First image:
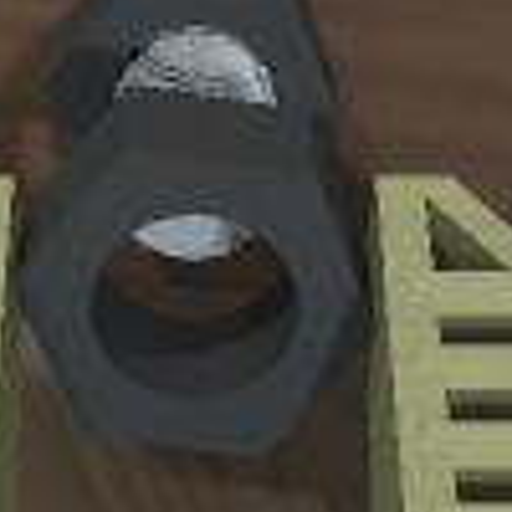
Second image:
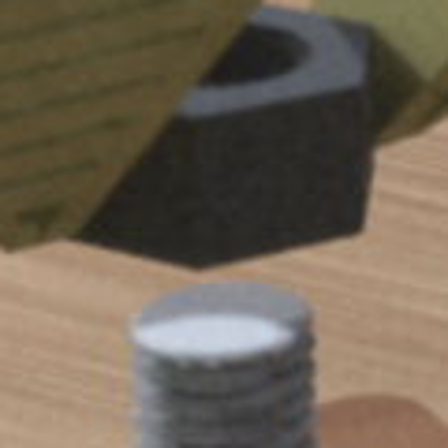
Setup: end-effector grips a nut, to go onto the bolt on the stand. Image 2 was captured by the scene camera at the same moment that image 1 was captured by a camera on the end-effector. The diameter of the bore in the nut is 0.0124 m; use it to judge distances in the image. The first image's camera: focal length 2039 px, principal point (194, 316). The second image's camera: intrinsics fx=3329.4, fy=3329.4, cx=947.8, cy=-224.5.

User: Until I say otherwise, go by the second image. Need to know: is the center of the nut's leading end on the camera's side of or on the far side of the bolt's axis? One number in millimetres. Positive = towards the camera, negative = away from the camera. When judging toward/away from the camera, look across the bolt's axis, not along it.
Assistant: -0.2
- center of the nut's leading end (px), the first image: (194, 233)
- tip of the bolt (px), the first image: (194, 185)
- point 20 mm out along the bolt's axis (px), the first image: (195, 329)
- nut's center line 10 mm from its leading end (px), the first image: (194, 308)
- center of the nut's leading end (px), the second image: (217, 203)
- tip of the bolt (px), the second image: (222, 316)
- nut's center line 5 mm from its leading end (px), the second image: (215, 130)
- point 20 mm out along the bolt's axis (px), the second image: (214, 24)
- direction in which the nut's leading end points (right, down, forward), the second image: [-0.03, 0.96, 0.26]
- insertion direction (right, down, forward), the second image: [-0.03, 0.96, 0.26]
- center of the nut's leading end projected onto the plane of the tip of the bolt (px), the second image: (220, 315)
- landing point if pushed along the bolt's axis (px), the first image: (194, 182)
